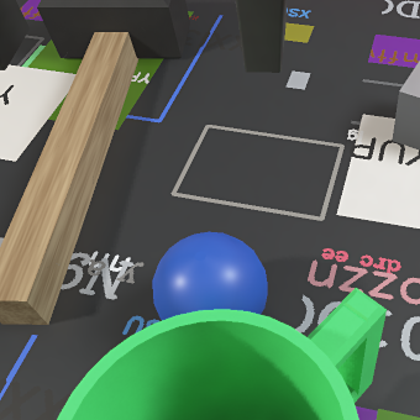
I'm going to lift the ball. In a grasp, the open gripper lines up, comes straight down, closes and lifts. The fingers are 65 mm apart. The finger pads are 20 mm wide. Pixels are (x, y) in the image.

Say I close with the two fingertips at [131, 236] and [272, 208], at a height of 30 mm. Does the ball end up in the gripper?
No.
